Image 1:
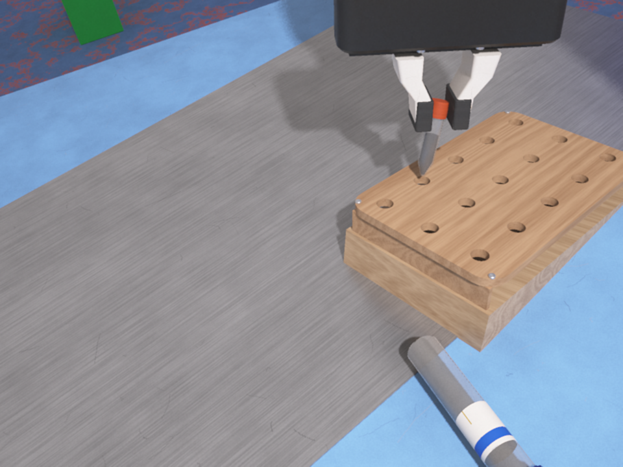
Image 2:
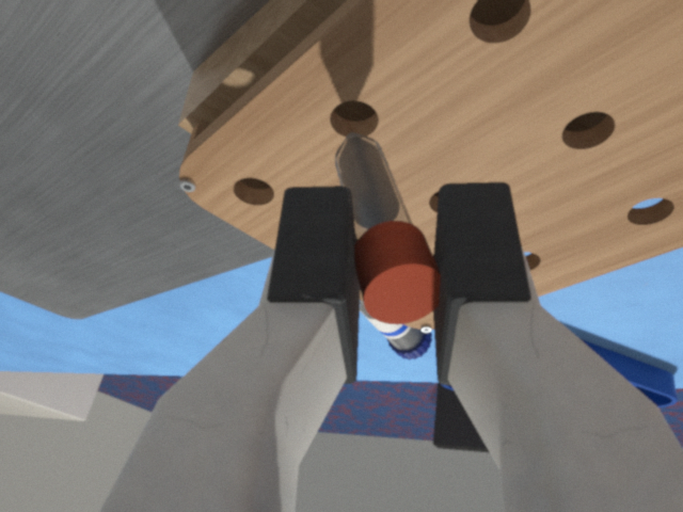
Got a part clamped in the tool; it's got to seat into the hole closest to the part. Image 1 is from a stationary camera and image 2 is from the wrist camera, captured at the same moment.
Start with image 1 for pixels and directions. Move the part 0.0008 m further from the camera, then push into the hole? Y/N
No. Swing the part's back end 9 degrees to the left and 17 degrees nearer to the camera, pivoting on its tip. Then make that move, and push it straight in.

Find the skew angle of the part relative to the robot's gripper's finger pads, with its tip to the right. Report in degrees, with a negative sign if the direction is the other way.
-12

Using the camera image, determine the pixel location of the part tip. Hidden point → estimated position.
(422, 175)

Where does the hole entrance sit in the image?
(421, 180)

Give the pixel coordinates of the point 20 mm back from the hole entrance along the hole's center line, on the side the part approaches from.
(423, 154)

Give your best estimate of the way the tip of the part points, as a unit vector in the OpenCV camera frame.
[-0.16, 0.91, 0.39]

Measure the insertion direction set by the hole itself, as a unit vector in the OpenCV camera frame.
[0.04, 0.79, 0.62]

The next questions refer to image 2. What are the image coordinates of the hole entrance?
(354, 120)

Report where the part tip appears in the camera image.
(352, 137)

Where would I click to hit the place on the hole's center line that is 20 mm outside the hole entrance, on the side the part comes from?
(349, 187)

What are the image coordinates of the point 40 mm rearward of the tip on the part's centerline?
(390, 253)

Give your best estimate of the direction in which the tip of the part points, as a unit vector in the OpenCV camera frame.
[-0.14, -0.63, 0.76]

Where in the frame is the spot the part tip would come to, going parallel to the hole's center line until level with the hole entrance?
(353, 123)

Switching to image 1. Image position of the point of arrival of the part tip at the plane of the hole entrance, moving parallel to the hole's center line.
(421, 181)

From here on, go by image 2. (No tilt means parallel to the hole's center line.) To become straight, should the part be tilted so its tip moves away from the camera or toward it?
It should be tilted so its tip moves toward the camera.
